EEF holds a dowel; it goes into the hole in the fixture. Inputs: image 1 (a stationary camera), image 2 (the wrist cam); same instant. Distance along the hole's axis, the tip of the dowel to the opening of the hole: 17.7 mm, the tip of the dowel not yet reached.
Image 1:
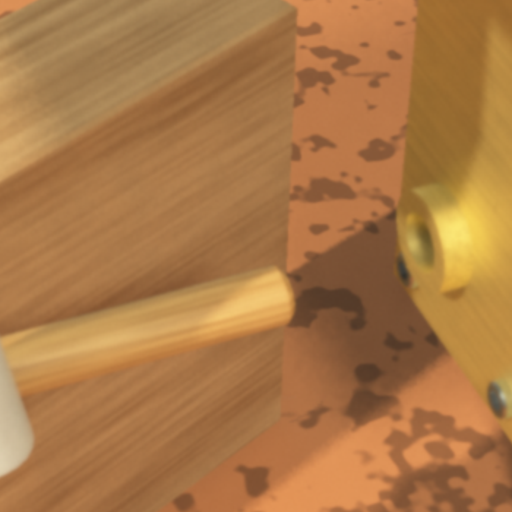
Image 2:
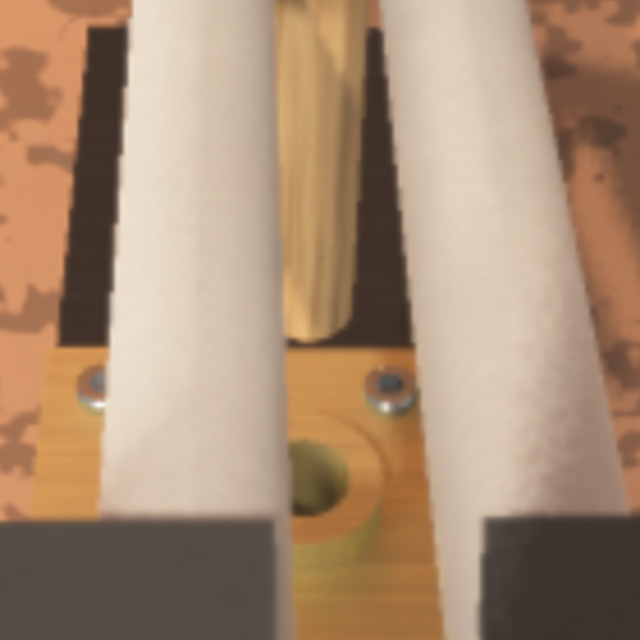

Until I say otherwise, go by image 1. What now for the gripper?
Move the dowel 1.6 mm toward the top of the picture and 1.6 mm to the near side. Then guide it straight in.
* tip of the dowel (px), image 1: (285, 292)
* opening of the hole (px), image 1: (420, 242)
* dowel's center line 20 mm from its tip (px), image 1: (126, 335)
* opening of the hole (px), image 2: (304, 477)
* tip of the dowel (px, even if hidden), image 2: (306, 312)
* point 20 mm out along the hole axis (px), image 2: (306, 315)
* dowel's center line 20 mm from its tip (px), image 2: (314, 130)
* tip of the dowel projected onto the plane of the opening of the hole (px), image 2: (304, 454)
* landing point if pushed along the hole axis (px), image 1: (418, 257)
